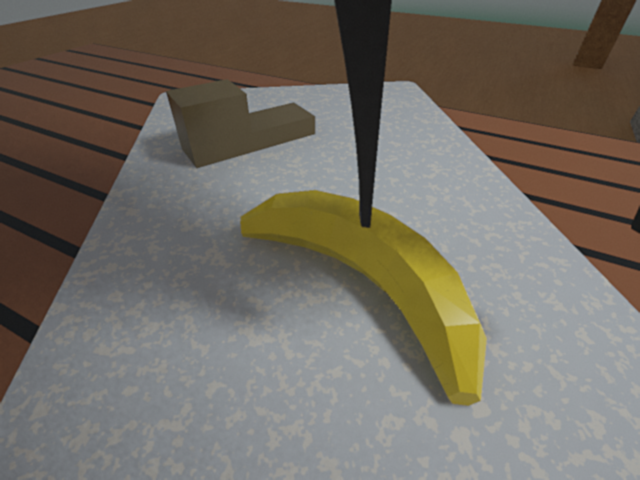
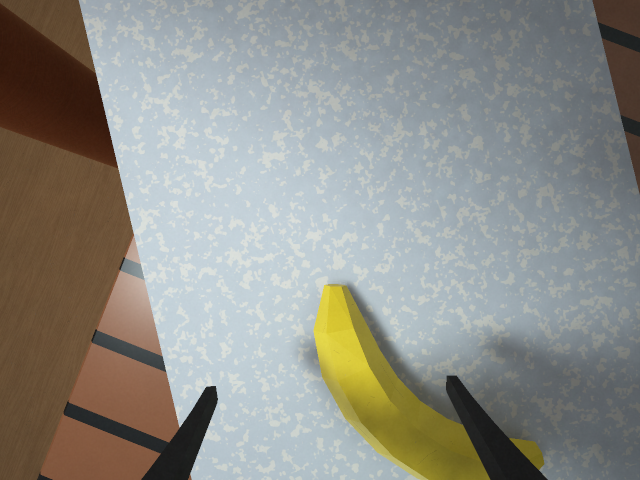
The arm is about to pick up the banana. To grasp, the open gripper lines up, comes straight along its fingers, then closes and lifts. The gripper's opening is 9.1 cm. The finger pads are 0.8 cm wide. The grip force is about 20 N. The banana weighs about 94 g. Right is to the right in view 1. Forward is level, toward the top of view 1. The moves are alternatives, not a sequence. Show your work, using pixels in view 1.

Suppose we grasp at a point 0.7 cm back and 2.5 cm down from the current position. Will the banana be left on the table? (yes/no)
Open fingertips: (364, 286) and (607, 295)
Their height above the table: 3.9 cm
Way in: clear.
Between the pads: nothing. They close 1.2 cm short of it.
Answer: yes

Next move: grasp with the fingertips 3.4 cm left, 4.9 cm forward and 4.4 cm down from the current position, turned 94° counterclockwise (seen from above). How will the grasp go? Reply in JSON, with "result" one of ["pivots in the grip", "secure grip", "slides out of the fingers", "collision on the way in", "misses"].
Open fingertips: (364, 183) and (388, 299)
Their height above the table: 2.0 cm
Way in: clear.
The fingers overlap it by 1.2 cm from their tips.
They meet a corner or a slope.
That's too steep for friction to hold.
Answer: {"result": "slides out of the fingers"}
